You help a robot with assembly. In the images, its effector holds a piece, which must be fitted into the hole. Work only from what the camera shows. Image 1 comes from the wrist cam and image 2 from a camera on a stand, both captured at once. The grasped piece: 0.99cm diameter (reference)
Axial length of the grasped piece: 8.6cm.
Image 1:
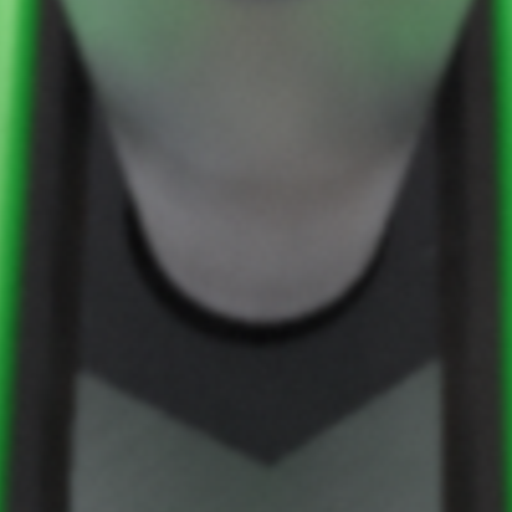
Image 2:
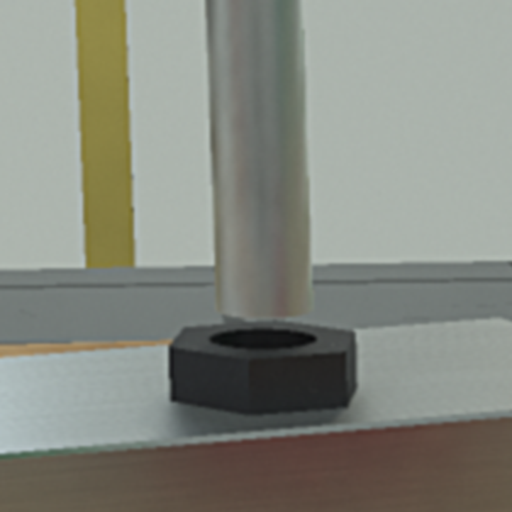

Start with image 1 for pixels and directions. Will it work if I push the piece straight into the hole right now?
Yes. It's lined up and straight, so slide it straight in.
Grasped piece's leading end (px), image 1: (264, 198)
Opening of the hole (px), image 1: (257, 212)
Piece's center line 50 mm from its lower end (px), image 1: (266, 22)
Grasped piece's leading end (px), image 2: (264, 309)
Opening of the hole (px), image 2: (262, 338)
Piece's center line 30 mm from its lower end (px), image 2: (254, 27)
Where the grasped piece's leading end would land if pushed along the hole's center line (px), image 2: (265, 338)
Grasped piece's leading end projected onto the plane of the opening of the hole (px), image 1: (263, 206)
